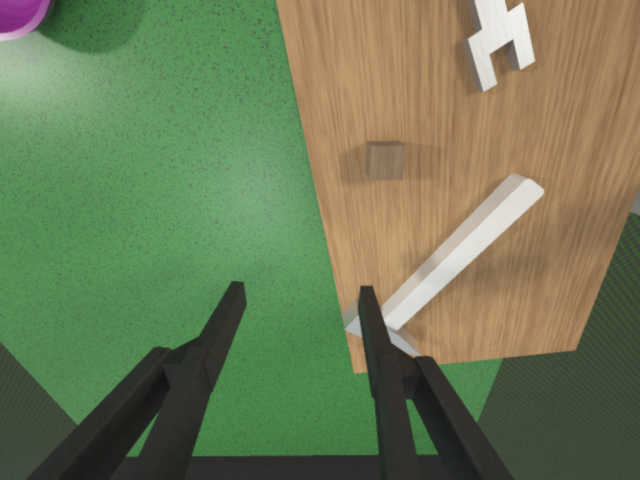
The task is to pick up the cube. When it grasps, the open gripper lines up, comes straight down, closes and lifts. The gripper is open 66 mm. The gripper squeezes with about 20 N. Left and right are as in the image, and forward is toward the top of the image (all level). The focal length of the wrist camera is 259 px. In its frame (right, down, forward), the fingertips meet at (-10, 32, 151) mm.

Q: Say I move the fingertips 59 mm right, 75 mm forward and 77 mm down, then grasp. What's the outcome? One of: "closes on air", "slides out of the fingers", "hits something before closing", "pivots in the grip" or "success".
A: success

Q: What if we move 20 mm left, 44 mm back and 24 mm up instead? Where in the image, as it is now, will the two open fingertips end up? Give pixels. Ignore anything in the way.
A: (210, 379) and (323, 383)

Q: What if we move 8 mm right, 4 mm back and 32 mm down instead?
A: (269, 268) and (364, 271)

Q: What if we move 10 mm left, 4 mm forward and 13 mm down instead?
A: (235, 274) and (341, 277)

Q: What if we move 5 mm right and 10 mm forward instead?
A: (251, 279) and (368, 283)

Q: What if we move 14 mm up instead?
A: (238, 311) and (361, 315)

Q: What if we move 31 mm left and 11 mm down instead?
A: (200, 281) and (306, 284)

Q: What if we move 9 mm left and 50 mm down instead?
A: (251, 249) and (339, 252)

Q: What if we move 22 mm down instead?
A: (254, 271) and (355, 274)
